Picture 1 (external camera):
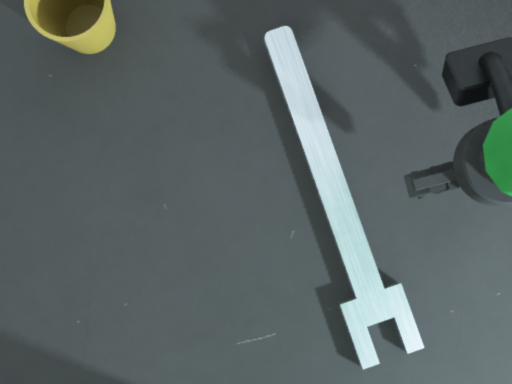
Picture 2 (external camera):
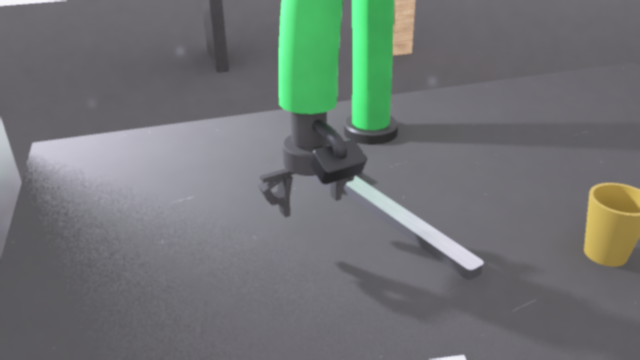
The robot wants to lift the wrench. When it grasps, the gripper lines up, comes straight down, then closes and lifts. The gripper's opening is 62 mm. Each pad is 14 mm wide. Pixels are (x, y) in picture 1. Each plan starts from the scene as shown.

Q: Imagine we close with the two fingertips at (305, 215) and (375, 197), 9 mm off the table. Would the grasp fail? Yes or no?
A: No

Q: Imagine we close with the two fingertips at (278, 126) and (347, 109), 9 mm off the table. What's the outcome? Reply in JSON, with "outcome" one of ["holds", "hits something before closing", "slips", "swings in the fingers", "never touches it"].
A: {"outcome": "swings in the fingers"}

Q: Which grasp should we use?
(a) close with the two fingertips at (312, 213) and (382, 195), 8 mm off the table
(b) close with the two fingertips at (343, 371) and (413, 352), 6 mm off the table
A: (a)

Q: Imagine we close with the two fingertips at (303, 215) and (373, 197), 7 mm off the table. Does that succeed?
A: Yes
